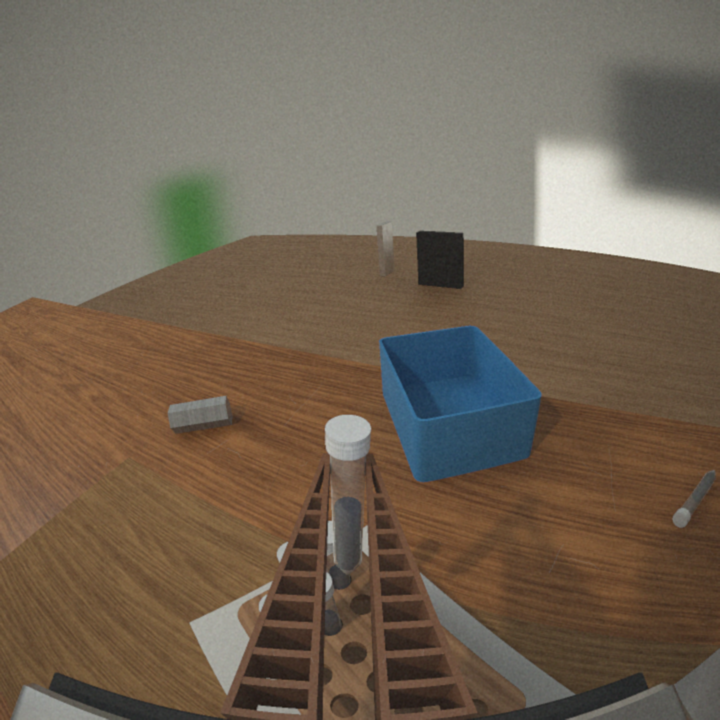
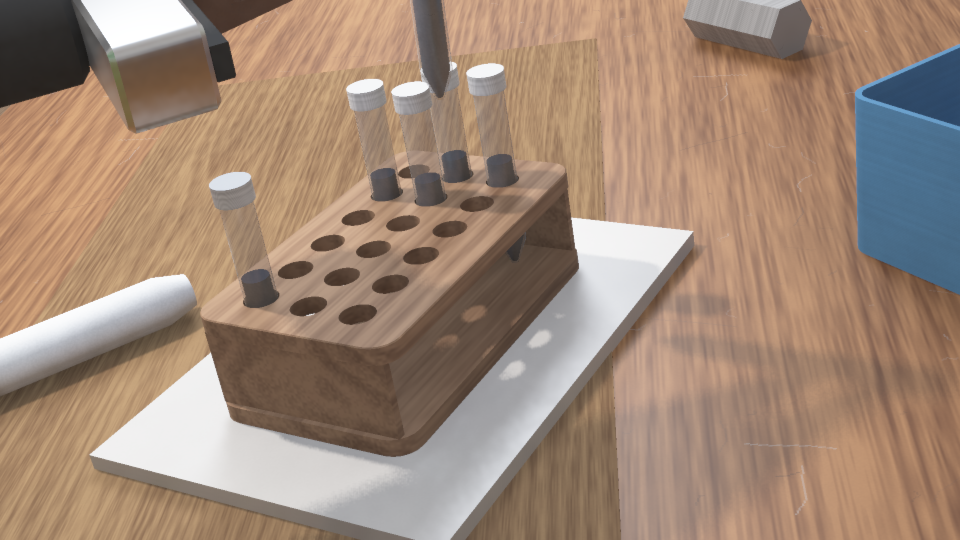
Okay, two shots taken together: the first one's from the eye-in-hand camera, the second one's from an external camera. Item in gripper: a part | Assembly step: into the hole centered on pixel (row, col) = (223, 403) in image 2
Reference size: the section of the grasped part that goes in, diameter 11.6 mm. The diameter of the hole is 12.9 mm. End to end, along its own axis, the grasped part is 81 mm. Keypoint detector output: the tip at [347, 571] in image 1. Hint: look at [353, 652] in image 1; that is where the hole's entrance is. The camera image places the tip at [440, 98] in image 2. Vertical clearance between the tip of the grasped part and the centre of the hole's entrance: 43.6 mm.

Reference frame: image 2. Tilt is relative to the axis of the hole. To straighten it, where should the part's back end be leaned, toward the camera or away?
It should be leaned away from the camera.

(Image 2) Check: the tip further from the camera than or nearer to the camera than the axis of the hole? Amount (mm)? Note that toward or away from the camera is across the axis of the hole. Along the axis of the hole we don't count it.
further, 5 mm

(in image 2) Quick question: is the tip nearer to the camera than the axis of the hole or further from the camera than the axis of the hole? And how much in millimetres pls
further, 5 mm
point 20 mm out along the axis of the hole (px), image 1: [349, 637]
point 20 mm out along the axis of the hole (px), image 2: [393, 174]
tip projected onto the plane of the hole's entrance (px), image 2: [459, 206]
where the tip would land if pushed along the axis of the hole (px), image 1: [356, 614]

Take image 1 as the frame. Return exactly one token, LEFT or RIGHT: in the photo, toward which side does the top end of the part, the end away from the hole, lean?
RIGHT

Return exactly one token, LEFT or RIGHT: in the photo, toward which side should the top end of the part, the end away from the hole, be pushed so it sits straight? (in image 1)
LEFT
